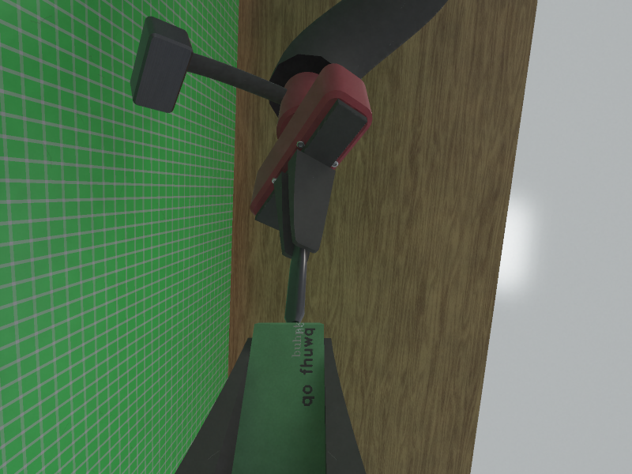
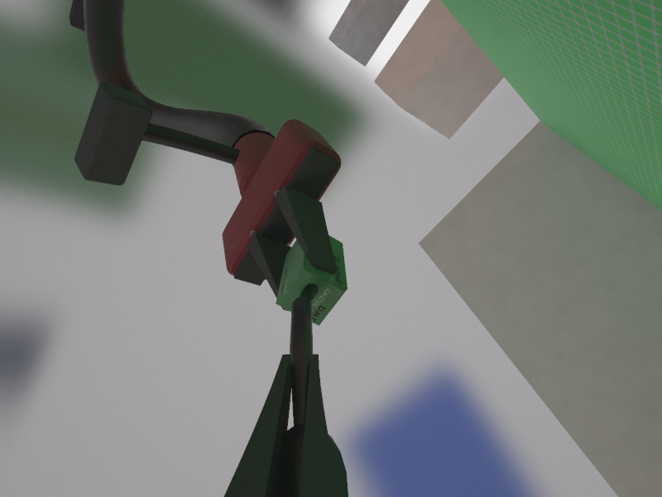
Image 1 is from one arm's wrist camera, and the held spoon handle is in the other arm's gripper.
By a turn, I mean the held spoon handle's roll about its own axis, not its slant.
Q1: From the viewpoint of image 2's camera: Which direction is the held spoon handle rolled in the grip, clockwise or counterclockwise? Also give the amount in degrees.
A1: counterclockwise, 13.5°
